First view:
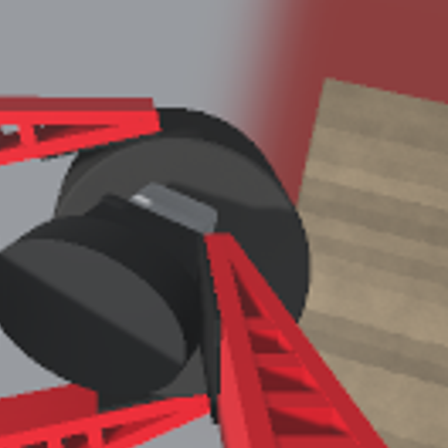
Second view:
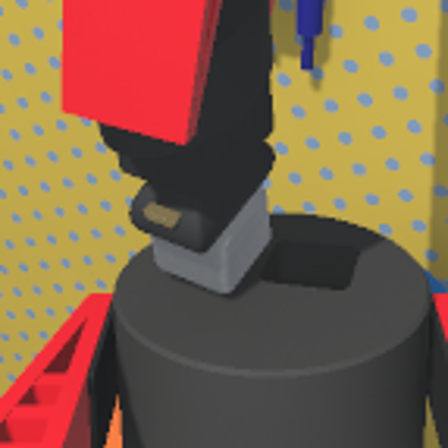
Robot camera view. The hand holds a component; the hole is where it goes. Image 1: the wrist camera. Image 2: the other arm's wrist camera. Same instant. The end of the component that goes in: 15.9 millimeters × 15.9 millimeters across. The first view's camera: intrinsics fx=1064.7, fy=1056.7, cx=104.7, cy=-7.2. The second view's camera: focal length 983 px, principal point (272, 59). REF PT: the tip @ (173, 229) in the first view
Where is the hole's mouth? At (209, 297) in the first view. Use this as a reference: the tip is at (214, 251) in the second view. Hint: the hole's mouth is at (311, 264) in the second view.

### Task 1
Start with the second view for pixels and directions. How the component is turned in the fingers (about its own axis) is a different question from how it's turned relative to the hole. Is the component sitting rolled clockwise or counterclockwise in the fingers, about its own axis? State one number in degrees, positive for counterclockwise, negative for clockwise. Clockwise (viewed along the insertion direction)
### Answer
-19

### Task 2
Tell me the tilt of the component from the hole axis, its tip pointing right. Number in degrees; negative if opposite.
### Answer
4

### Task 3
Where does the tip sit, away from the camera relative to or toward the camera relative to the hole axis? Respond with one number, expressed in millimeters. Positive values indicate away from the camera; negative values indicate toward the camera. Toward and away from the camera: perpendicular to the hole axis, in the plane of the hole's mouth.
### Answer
-4.2

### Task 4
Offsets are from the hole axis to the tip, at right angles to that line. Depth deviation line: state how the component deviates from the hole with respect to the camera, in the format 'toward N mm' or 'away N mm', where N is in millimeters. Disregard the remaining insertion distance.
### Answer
toward 4.2 mm

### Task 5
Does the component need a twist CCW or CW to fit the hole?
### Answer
It needs a 17° twist CCW.

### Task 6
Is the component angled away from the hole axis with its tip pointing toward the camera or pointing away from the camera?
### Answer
Away

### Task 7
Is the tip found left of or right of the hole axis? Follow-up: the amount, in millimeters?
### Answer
17.5 mm left

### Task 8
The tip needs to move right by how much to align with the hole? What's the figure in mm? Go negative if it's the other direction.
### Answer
17.5
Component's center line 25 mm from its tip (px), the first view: (133, 266)
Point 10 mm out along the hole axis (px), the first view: (213, 314)
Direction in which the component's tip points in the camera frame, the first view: [0.35, -0.07, 0.94]
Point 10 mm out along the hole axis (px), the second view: (311, 214)
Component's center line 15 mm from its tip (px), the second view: (205, 189)
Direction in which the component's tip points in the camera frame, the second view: [0.07, 0.81, 0.58]
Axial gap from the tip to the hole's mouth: 4.9 mm
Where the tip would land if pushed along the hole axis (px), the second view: (215, 276)
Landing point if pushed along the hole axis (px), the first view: (172, 222)
